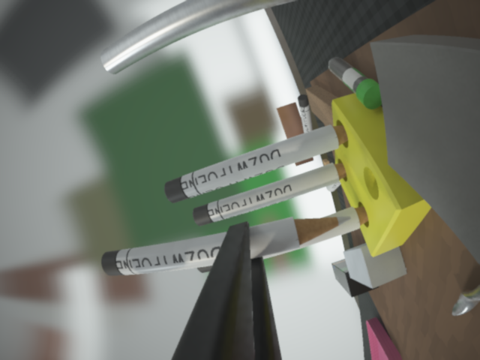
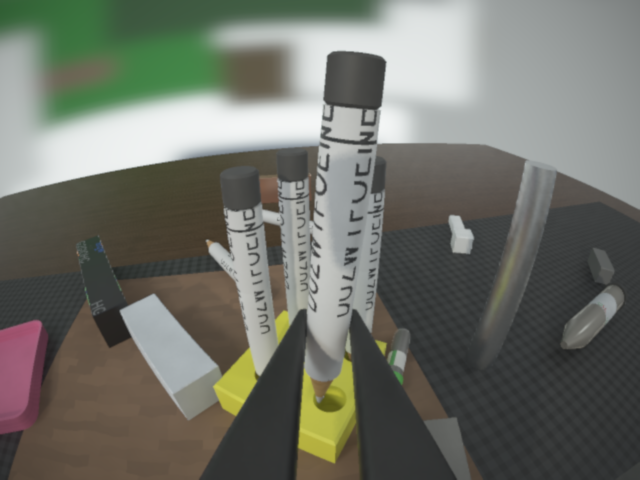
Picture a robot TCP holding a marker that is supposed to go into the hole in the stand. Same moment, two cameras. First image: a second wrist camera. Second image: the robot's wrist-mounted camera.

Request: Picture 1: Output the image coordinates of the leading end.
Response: [350, 217]
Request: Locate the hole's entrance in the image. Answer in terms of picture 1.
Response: [370, 183]
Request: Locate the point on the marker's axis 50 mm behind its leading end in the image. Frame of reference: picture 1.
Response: [244, 244]
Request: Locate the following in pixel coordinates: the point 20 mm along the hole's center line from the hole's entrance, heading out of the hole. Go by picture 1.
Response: [334, 196]
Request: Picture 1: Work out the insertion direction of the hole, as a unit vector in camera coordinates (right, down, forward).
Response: [0.94, -0.31, -0.16]
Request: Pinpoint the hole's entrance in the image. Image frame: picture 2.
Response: [329, 398]
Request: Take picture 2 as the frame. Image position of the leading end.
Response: [318, 401]
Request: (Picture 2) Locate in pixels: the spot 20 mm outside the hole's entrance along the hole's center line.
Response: [329, 376]
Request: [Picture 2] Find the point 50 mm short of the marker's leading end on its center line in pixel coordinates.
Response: [328, 322]
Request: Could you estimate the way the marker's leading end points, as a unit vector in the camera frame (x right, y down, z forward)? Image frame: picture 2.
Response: [-0.08, 0.89, 0.45]
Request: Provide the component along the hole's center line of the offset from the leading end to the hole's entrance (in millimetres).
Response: 17.1 mm
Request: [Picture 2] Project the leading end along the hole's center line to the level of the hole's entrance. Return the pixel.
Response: [319, 418]
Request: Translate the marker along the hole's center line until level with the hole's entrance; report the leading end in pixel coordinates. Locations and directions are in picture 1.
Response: [382, 205]
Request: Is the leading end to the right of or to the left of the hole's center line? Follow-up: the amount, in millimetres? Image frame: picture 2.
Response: Left, 5.2 mm
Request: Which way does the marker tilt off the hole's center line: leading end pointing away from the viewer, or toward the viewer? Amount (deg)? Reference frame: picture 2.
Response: 0 deg
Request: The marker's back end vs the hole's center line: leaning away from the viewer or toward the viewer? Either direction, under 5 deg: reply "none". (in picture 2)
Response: none
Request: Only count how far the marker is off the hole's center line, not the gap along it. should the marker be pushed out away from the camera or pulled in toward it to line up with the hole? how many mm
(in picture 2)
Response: pushed out away from the camera, 12.4 mm
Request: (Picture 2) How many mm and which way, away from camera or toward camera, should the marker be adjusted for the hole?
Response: 12.4 mm away from the camera.
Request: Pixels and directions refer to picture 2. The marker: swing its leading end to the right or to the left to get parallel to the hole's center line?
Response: Right
